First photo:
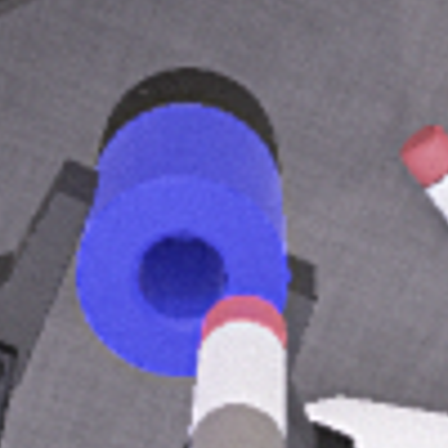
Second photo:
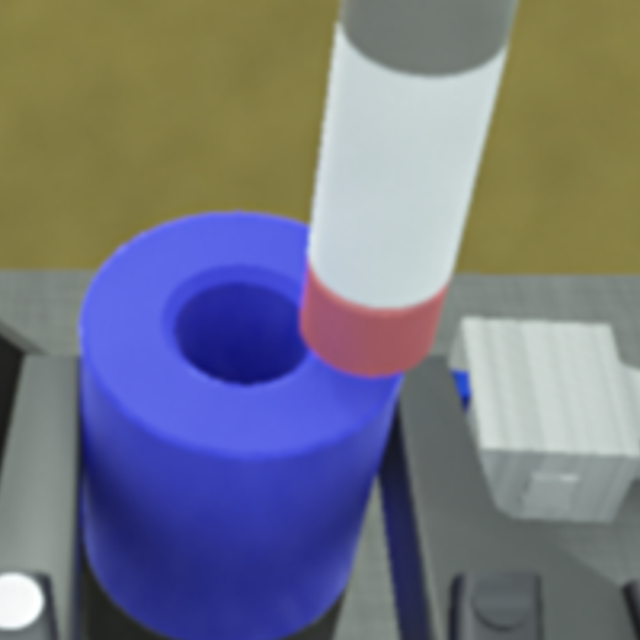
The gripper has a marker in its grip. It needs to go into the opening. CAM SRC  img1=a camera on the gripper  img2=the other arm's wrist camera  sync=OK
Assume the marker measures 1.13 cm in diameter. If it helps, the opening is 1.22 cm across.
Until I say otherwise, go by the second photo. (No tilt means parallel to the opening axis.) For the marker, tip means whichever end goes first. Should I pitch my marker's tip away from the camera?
No.

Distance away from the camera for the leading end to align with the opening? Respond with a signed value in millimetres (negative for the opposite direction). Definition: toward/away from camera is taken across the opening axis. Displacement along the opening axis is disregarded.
0.3

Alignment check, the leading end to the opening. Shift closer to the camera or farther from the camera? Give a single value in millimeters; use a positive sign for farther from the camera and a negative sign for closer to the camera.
0.3

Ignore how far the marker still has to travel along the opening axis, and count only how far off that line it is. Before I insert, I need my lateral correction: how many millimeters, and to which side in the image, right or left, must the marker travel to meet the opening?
10.4 mm, left

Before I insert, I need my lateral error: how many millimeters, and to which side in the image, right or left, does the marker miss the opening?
10.4 mm, right

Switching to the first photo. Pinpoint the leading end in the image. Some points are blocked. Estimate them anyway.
(243, 330)

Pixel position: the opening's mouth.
(182, 281)

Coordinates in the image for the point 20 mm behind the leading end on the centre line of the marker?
(239, 398)

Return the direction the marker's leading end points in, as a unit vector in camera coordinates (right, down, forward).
[0.03, -0.57, 0.82]

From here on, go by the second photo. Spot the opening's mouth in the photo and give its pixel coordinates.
(243, 324)

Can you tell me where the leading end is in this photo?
(366, 331)

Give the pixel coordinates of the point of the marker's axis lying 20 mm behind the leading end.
(398, 157)

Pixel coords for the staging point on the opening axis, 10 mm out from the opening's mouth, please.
(253, 242)

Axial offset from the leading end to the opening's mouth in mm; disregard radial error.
1.9 mm

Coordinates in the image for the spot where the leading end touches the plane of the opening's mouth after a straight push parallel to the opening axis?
(362, 346)

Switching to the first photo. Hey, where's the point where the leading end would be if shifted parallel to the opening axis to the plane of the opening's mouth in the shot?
(243, 325)
